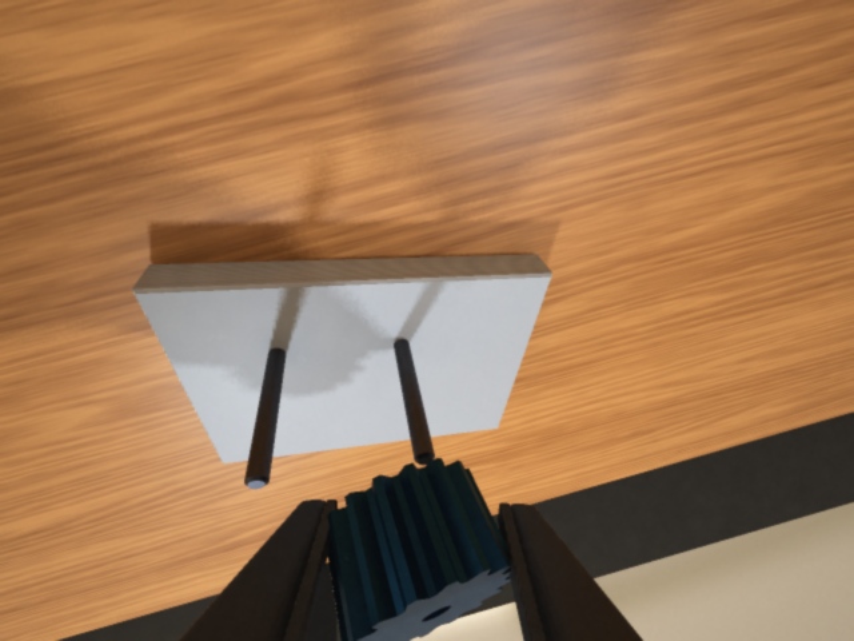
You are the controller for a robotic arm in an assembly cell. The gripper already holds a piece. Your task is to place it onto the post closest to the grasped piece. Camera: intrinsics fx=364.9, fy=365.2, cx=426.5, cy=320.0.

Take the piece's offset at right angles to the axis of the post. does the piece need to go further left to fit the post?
no
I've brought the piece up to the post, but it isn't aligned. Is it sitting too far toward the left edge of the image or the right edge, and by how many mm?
The left edge, 7.6 mm
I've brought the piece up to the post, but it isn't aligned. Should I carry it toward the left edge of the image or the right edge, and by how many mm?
The right edge, 7.6 mm
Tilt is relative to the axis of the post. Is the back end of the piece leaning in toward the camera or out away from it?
away
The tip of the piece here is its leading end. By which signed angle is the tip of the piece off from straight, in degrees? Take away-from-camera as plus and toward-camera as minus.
-2°
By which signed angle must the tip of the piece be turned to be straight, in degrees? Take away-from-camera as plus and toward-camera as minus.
+2°
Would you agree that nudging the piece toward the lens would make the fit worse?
No
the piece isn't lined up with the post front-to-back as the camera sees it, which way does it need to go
forward, toward the camera
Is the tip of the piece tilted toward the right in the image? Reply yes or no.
no
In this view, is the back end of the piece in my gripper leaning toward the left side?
No
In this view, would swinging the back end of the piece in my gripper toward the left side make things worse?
No
